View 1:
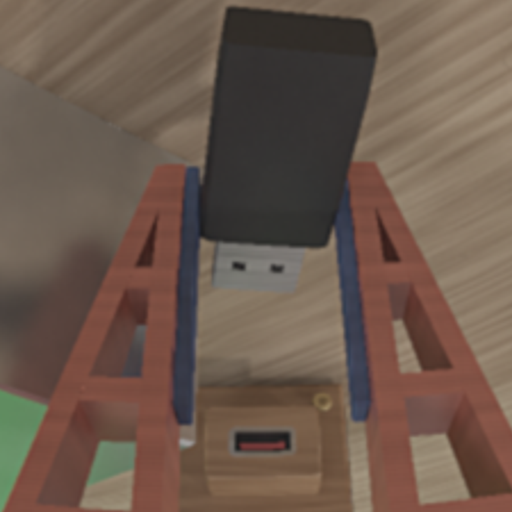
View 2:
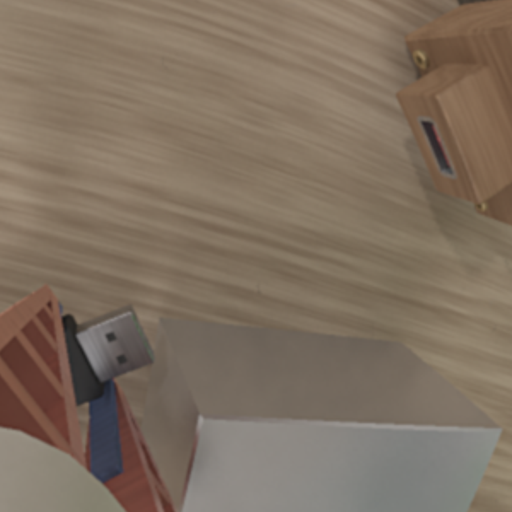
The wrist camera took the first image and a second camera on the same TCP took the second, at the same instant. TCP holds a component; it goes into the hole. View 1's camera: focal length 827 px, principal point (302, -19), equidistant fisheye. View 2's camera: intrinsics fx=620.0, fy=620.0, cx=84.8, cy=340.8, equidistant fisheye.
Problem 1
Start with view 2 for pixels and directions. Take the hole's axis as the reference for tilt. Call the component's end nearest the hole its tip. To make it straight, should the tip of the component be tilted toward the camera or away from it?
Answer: The tip should be tilted 3° away from the camera.
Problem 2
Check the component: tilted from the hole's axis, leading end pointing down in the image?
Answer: yes
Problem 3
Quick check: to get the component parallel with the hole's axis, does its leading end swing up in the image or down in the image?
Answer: up
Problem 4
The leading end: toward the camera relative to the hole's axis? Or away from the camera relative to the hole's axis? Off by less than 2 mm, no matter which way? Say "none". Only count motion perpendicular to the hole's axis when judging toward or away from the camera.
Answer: none
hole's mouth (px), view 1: (262, 441)
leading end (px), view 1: (252, 279)
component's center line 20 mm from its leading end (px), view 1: (271, 185)
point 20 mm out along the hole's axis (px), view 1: (260, 409)
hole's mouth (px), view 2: (437, 147)
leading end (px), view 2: (143, 333)
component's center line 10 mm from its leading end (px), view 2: (97, 350)
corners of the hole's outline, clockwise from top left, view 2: (420, 120), (432, 121), (454, 175), (441, 171)
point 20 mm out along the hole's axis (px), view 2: (365, 193)
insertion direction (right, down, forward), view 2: [0.84, -0.52, -0.18]
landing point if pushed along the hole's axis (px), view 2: (439, 147)
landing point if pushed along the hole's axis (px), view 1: (262, 444)
